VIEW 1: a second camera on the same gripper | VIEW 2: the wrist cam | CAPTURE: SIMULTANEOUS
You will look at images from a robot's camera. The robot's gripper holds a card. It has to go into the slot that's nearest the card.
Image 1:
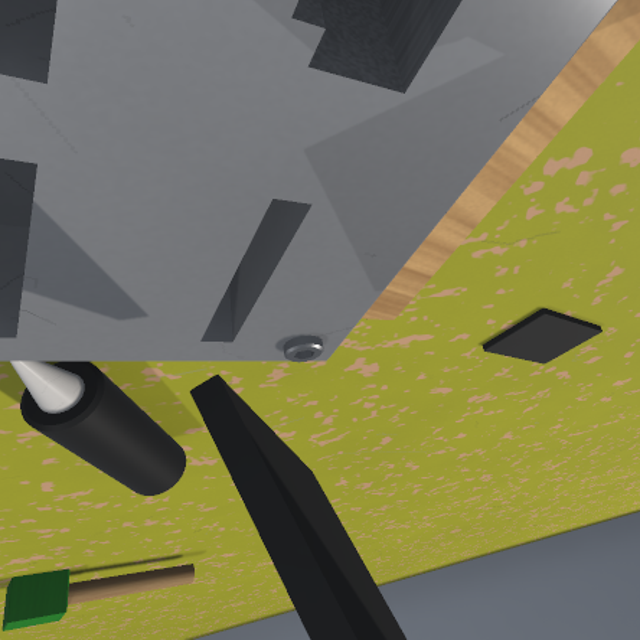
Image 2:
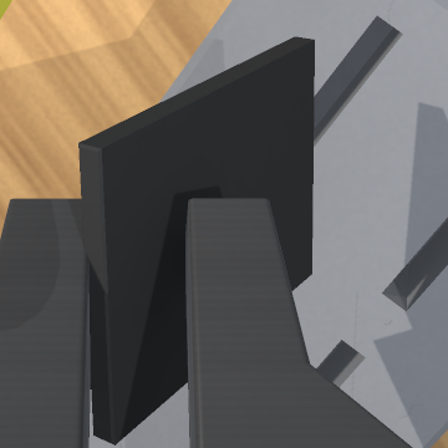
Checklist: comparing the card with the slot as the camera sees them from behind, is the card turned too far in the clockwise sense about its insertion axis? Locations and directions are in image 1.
No
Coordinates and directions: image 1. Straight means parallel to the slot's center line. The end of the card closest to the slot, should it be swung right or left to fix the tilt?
It should be swung right.
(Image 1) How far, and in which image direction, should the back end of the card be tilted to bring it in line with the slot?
19° to the left
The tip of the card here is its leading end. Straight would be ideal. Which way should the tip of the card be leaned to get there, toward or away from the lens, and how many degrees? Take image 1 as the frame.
Toward the lens, 10°
